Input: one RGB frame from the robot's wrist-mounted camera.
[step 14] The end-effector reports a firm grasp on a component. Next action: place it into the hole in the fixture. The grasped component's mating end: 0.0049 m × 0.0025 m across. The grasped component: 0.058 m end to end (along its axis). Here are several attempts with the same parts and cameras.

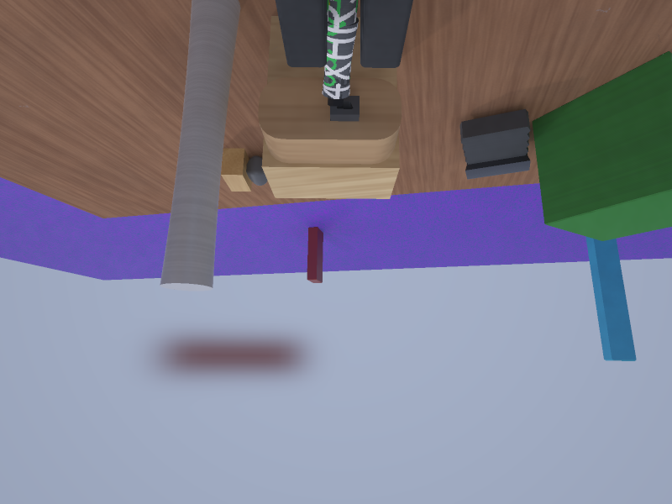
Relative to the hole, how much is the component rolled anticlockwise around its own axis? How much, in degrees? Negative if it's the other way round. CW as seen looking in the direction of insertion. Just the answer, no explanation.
0
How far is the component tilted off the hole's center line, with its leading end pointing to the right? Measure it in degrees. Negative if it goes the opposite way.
-3
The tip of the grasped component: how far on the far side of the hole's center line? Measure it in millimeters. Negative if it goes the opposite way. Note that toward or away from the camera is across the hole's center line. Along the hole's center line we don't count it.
0.4
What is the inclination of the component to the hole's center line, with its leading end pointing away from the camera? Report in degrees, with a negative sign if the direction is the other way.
0

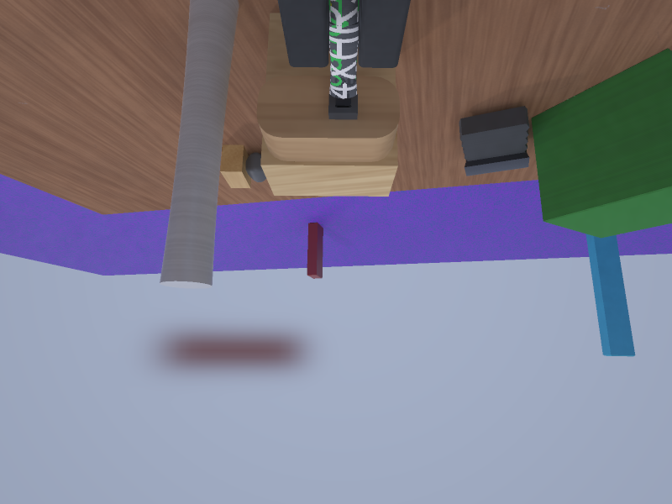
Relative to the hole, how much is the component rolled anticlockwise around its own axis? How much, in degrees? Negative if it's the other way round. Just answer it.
0
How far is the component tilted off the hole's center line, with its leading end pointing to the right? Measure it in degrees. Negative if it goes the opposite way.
0
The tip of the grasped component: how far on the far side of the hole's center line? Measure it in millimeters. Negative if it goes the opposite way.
0.0
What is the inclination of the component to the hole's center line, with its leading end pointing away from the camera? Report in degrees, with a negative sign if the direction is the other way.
0

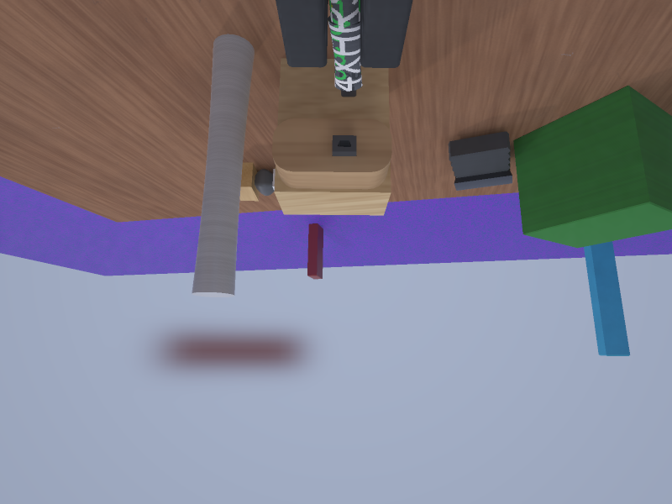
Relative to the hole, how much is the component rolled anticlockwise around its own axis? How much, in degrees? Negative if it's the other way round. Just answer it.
0
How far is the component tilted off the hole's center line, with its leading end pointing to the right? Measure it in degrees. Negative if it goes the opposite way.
2
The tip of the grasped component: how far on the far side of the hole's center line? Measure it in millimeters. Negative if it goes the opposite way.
2.7
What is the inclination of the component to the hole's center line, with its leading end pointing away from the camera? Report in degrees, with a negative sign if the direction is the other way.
5

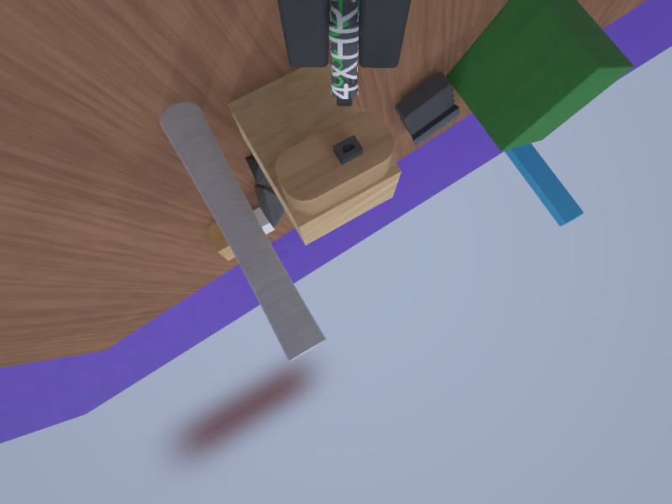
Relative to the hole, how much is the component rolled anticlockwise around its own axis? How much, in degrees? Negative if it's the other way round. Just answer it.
-31
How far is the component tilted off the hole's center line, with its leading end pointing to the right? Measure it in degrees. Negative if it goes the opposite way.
1
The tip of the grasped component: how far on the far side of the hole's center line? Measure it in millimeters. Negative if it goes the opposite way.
2.4
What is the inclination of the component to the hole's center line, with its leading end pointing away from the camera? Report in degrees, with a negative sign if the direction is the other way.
0

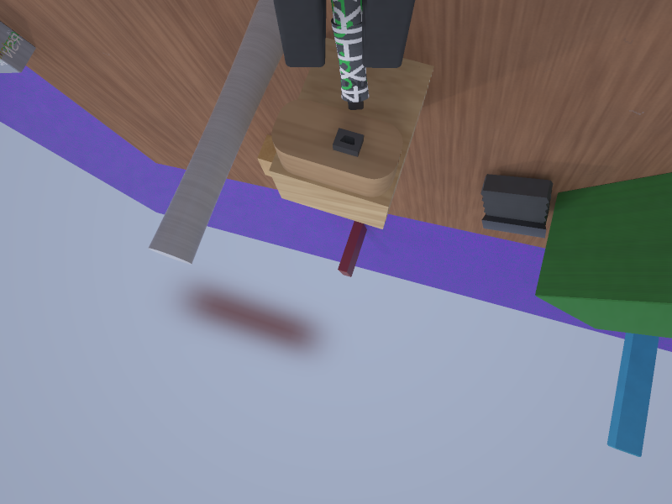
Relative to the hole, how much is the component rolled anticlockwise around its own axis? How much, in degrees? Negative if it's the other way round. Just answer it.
18
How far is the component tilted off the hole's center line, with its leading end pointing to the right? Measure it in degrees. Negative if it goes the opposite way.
4
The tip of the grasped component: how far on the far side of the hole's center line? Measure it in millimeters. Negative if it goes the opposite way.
3.9
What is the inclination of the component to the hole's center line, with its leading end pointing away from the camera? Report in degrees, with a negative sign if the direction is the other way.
-3

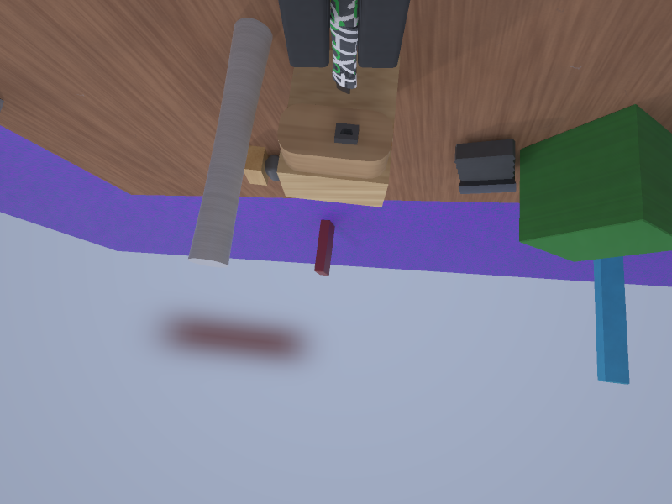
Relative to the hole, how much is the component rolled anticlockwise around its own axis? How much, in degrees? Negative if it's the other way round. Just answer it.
-21
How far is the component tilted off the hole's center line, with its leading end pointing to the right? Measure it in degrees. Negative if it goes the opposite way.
0
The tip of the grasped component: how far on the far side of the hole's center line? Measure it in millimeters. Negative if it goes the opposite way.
-3.6
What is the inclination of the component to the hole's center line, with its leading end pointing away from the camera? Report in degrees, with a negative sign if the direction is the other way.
8

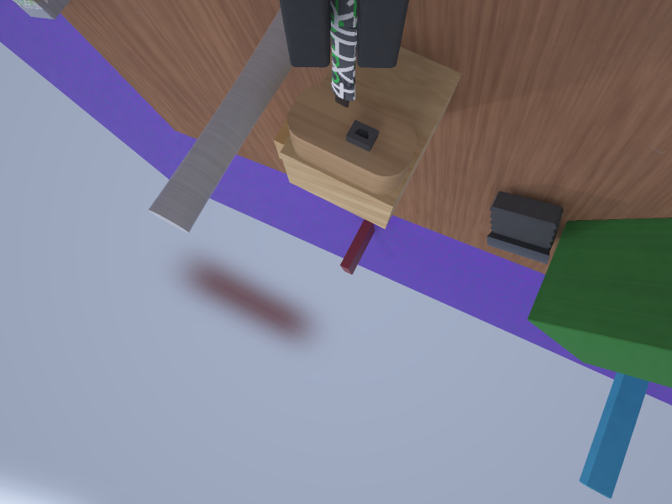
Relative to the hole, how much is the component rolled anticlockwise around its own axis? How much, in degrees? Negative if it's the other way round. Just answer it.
-4
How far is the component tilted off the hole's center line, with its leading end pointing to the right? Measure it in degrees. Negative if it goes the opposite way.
0
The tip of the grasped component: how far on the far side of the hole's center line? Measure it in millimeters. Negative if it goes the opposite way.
3.6
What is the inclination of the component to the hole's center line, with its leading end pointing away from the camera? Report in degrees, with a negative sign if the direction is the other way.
0

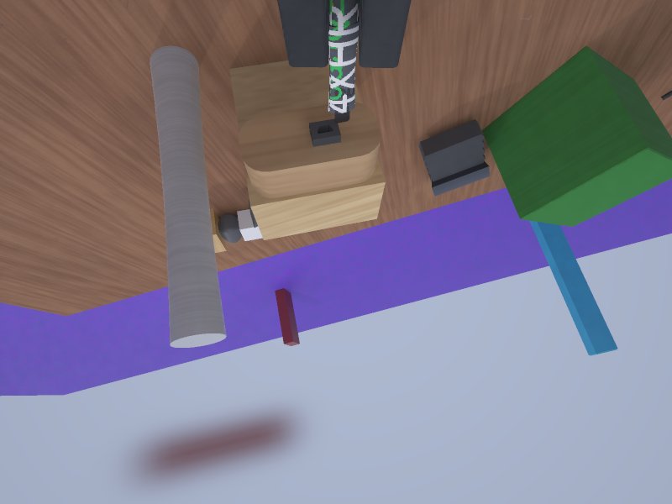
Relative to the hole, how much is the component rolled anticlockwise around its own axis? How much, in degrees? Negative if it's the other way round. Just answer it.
2
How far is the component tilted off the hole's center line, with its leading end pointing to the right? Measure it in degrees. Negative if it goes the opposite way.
0
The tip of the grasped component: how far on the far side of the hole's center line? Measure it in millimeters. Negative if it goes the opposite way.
-0.5
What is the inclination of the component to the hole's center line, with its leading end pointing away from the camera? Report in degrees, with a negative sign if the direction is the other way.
-2
